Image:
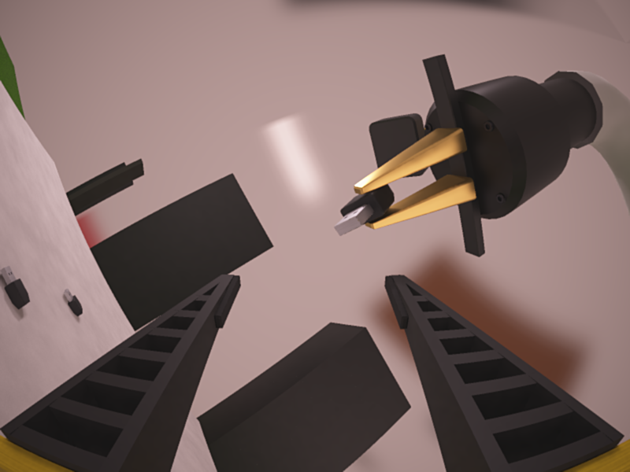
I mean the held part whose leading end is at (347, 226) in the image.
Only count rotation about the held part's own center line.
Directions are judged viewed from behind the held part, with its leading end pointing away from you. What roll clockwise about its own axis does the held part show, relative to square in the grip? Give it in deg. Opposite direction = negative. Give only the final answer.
20

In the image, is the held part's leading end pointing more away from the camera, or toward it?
Toward
